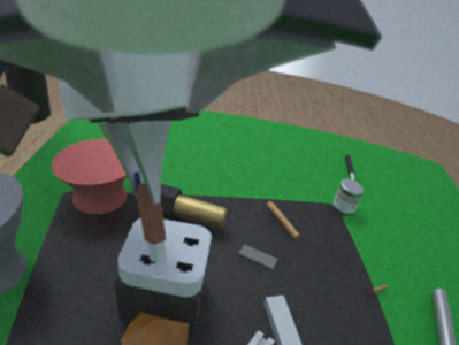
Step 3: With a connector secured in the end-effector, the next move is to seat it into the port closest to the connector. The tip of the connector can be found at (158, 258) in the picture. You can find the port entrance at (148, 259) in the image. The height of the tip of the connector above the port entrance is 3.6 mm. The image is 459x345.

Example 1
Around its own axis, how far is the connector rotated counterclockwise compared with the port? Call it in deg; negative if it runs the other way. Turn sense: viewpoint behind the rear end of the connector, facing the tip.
-41

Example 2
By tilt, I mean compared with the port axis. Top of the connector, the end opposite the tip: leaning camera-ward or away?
Away

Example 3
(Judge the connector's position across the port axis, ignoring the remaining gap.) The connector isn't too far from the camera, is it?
No, it isn't.

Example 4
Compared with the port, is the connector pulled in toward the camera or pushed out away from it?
Pulled in

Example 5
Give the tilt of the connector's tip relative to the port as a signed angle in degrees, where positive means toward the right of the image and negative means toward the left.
+9°

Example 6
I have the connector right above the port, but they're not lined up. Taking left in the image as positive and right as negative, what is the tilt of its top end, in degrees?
9°
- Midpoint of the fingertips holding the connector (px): (147, 199)
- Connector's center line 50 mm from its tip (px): (147, 191)
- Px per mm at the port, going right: 1.4
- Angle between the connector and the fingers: 0°
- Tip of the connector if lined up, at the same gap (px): (148, 255)
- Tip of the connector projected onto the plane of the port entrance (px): (158, 261)
